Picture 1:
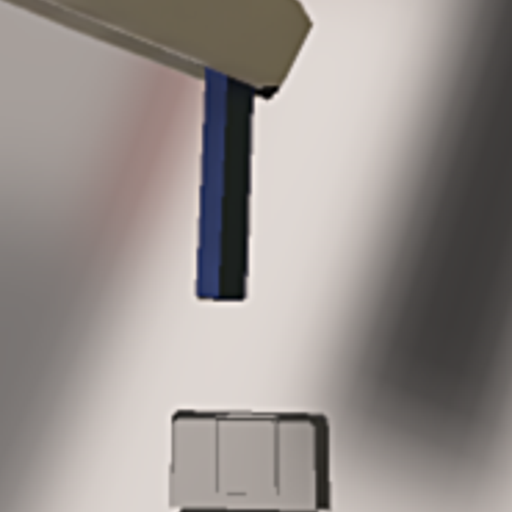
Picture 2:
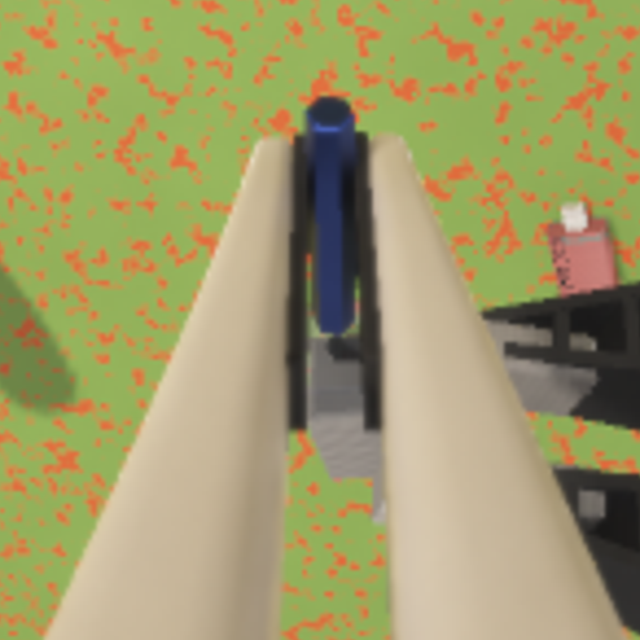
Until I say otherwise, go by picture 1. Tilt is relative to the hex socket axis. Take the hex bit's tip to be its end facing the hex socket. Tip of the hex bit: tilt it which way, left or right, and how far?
2° to the right
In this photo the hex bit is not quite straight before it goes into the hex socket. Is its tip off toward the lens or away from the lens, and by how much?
Away from the lens, 10°
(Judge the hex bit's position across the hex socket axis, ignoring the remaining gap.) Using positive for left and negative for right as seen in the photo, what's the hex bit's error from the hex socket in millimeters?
+2.1 mm
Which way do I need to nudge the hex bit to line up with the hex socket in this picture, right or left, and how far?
Right, 2.1 mm
